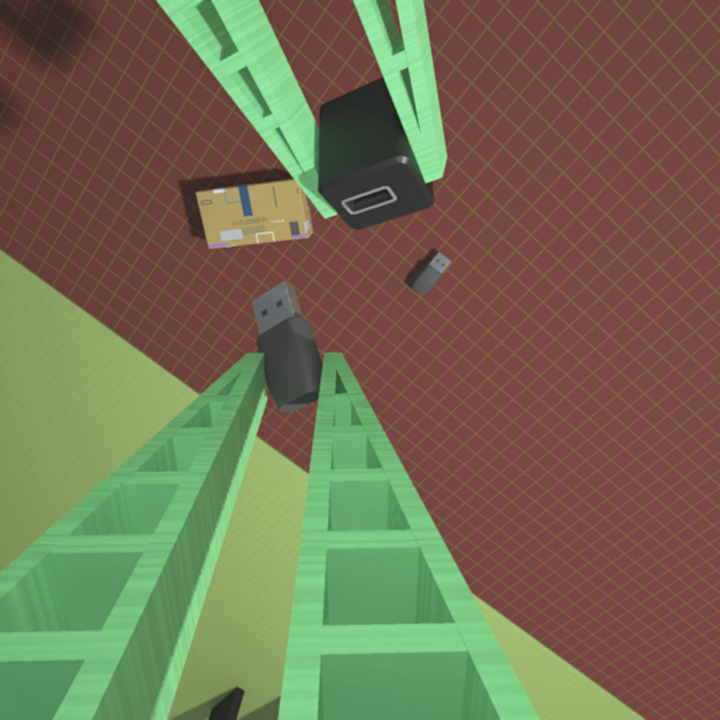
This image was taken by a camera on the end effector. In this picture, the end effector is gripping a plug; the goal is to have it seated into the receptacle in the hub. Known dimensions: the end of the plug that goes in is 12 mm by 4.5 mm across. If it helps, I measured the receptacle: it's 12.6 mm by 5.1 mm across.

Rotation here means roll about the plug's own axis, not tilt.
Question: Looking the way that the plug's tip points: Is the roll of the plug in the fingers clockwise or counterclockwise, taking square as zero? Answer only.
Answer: Counterclockwise

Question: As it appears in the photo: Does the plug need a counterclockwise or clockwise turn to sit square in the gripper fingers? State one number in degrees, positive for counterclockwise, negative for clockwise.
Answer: -32

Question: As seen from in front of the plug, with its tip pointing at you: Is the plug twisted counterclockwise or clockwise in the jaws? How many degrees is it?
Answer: Clockwise, 32°

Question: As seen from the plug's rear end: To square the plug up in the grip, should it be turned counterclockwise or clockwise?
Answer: Clockwise
